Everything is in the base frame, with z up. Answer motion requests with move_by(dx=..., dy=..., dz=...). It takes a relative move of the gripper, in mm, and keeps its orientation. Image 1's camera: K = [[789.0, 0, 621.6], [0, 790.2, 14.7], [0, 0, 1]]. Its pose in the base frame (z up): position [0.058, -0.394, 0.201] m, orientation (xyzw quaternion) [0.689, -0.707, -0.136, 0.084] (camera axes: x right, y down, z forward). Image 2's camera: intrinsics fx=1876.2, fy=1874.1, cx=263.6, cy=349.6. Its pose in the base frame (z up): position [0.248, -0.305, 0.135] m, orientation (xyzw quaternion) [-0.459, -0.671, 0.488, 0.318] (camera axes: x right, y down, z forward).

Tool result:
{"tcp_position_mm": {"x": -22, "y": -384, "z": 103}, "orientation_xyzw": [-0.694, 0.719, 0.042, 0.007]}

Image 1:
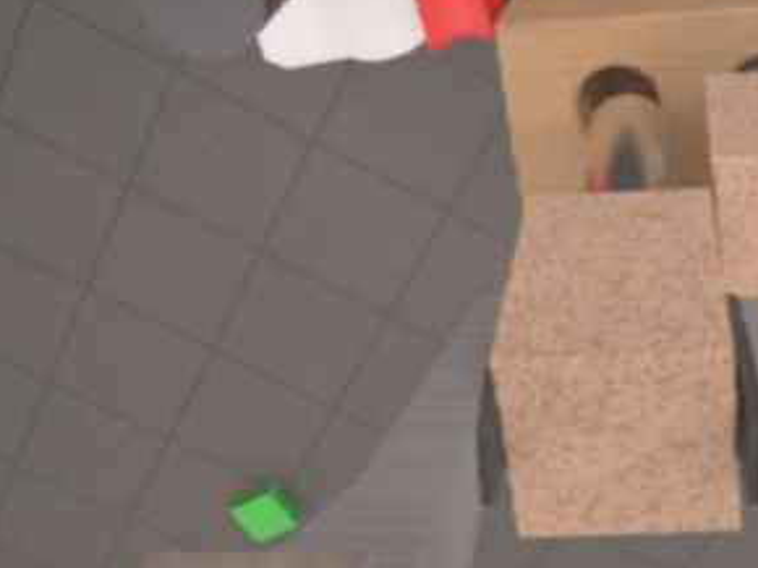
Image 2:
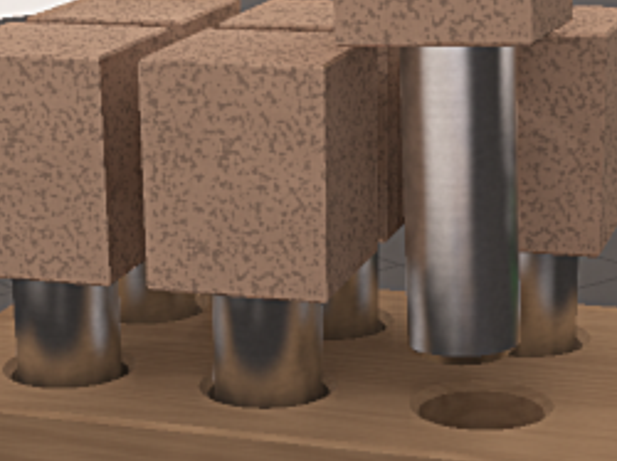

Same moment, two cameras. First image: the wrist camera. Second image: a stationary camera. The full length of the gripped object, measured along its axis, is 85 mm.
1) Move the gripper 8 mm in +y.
move_by(dx=0, dy=8, dz=0)
